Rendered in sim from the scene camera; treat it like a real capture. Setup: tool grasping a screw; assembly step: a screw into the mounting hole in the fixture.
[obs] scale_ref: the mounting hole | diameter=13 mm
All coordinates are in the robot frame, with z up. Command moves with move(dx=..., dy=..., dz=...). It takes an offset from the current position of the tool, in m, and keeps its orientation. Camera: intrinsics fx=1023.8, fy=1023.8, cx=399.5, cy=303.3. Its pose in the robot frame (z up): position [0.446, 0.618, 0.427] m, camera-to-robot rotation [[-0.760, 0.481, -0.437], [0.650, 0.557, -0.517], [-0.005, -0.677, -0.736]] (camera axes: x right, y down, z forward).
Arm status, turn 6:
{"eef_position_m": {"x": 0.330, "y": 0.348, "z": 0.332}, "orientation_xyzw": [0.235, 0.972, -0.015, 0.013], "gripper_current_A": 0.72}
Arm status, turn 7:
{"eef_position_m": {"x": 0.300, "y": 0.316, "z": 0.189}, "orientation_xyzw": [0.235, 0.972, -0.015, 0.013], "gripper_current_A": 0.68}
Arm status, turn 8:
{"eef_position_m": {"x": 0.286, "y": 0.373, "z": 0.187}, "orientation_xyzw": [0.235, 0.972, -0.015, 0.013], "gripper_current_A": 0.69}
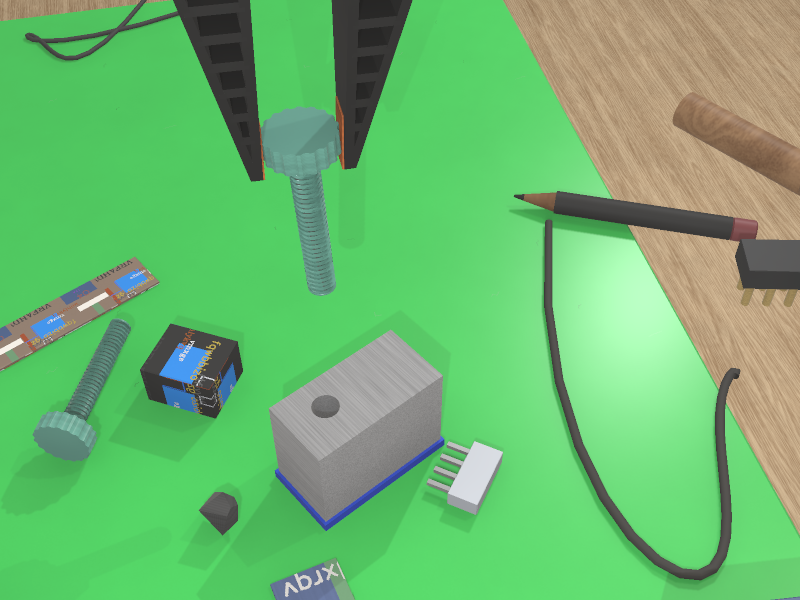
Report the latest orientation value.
[0.235, 0.972, -0.015, 0.013]
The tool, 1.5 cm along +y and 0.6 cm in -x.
move(dx=-0.006, dy=0.015, dz=0.000)
